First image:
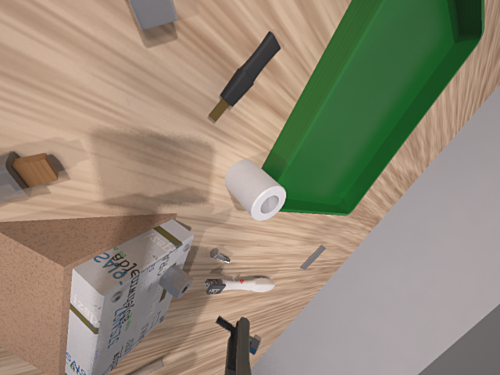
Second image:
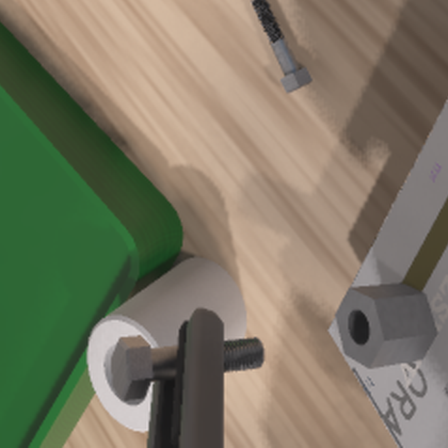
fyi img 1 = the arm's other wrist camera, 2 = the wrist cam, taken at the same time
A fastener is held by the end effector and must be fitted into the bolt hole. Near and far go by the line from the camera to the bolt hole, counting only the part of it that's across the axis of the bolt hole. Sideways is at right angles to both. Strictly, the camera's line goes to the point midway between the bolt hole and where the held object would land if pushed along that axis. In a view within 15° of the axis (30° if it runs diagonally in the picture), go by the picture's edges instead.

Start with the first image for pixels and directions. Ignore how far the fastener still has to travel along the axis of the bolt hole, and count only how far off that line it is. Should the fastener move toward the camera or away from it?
away
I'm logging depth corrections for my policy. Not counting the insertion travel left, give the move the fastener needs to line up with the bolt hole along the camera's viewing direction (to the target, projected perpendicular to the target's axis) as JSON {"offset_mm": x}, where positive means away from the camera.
{"offset_mm": 1.2}
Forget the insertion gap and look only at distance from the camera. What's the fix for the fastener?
Move it away from the camera.
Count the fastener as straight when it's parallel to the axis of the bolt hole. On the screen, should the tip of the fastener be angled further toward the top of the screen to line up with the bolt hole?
Yes
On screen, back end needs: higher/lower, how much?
Lower, 4.5°
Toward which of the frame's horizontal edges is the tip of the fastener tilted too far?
Toward the bottom edge
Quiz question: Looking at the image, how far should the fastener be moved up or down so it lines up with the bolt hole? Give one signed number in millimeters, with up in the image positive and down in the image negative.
+1.4 mm
